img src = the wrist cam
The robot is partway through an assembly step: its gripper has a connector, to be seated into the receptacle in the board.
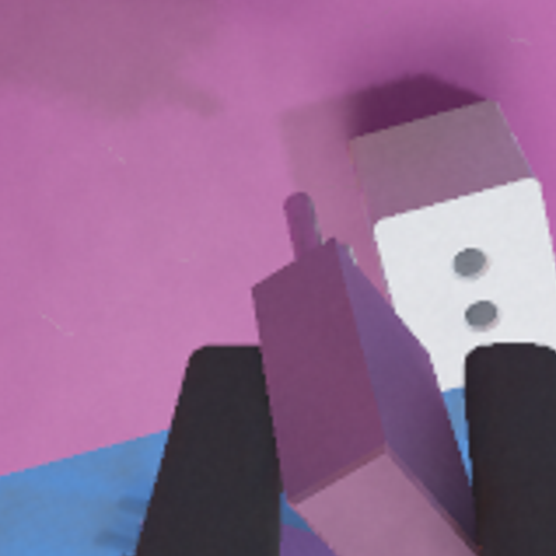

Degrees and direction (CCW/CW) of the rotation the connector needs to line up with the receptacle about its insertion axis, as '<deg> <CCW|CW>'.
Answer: 20 CW

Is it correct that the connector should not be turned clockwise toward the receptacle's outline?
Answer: No

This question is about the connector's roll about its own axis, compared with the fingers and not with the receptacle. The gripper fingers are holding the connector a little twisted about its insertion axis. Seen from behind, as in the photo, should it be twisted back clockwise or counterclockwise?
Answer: Clockwise

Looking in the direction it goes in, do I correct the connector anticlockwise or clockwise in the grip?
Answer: clockwise

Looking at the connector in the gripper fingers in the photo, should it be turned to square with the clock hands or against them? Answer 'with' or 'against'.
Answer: with

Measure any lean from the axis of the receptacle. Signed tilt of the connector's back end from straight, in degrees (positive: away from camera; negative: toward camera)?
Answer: -3°

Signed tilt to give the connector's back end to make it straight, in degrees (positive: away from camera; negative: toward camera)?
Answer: +3°

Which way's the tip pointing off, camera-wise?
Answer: Away from the camera.

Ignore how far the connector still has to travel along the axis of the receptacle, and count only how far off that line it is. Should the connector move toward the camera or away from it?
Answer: away

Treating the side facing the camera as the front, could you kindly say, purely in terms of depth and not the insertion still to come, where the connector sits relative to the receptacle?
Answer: In front of it

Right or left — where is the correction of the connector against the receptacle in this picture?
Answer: Right

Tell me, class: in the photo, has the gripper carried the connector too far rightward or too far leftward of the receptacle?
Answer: It has carried it too far leftward.

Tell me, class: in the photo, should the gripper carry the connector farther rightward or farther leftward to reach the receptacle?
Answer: It should carry it farther rightward.
